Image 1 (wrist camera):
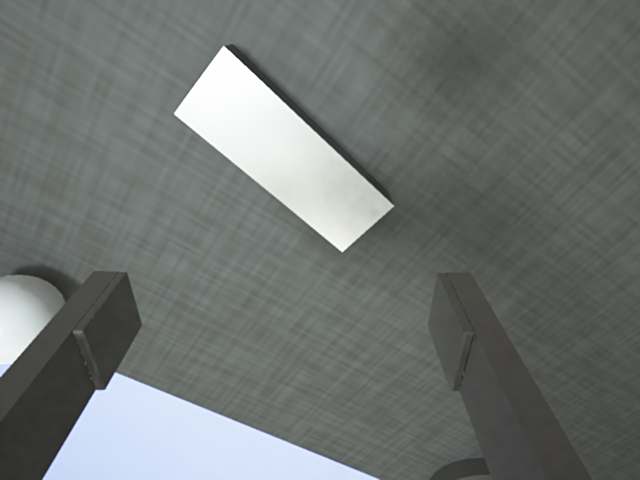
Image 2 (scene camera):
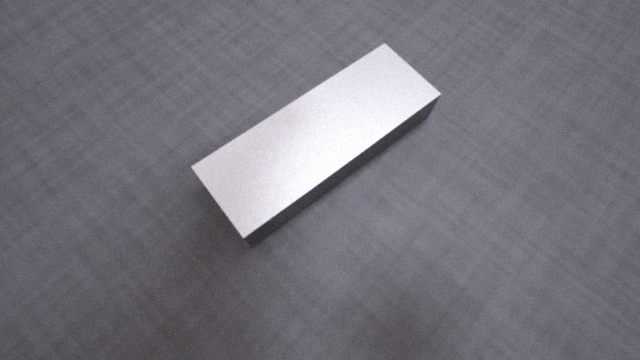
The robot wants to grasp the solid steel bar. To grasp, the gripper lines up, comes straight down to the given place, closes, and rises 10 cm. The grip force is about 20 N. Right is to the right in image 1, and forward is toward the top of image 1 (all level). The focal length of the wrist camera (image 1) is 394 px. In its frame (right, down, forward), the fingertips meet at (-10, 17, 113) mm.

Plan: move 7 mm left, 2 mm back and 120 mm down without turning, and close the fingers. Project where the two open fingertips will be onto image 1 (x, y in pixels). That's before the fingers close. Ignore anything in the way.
(212, 167) and (365, 167)

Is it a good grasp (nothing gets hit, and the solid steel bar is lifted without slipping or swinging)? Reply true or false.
false
